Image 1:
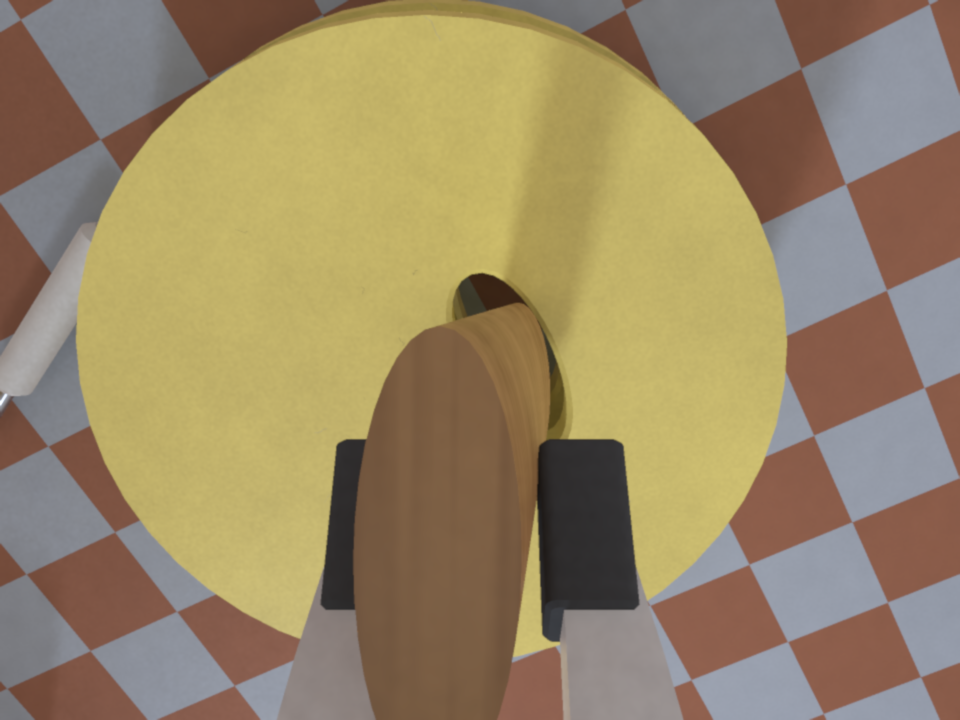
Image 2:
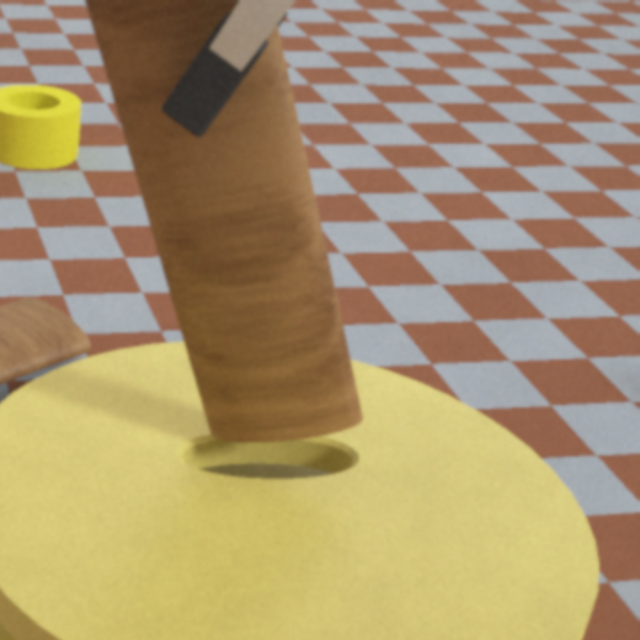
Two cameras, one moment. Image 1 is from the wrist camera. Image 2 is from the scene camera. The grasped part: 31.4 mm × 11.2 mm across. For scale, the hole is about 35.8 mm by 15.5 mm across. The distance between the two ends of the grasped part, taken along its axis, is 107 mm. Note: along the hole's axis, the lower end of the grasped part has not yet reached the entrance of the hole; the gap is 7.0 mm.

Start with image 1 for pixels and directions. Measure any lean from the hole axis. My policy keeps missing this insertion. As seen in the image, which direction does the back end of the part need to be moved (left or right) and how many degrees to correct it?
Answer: Right, 3.3 degrees

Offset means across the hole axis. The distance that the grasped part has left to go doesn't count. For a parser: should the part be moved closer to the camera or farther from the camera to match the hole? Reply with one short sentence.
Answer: It should be moved closer to the camera.

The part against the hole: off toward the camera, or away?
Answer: away

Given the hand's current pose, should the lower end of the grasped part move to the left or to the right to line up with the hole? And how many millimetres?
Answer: left, 1 mm

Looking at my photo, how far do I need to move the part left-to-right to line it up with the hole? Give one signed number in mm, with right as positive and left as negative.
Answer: -1 mm

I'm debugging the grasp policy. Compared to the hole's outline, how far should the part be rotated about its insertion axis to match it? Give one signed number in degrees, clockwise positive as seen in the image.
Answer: -22.4°

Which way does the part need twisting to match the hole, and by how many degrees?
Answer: Counterclockwise, 22.4°

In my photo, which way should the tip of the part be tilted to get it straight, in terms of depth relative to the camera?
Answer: Toward the camera
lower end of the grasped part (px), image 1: (516, 396)
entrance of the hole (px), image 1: (510, 367)
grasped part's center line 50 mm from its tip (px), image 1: (495, 439)
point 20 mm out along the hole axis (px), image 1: (514, 420)
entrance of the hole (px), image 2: (268, 454)
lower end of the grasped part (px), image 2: (285, 425)
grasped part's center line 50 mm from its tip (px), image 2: (228, 200)
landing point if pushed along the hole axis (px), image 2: (280, 454)
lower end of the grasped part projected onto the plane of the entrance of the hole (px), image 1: (515, 379)
